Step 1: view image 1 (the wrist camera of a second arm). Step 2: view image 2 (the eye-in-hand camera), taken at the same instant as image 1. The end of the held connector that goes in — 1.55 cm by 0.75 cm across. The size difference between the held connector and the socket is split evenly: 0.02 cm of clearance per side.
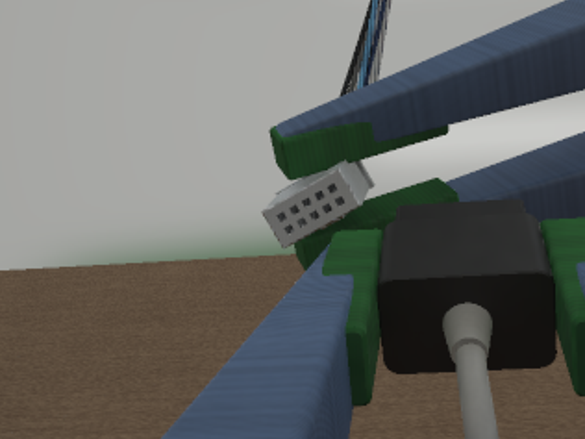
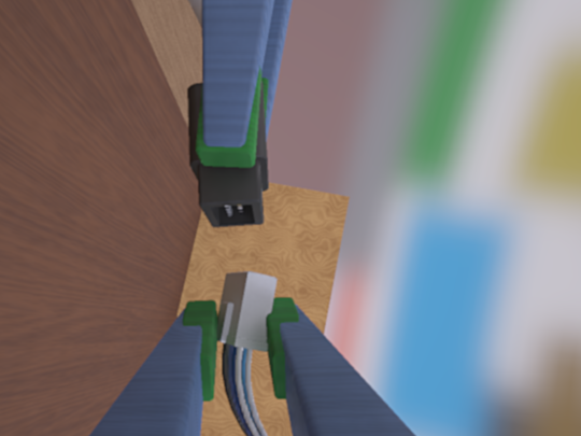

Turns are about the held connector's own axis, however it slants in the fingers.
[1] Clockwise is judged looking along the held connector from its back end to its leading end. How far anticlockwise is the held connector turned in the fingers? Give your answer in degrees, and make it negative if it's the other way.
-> -22
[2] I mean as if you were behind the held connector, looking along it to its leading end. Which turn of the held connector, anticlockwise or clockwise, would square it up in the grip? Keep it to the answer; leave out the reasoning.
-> anticlockwise
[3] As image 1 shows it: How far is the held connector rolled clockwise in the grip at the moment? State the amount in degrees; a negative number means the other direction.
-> -22
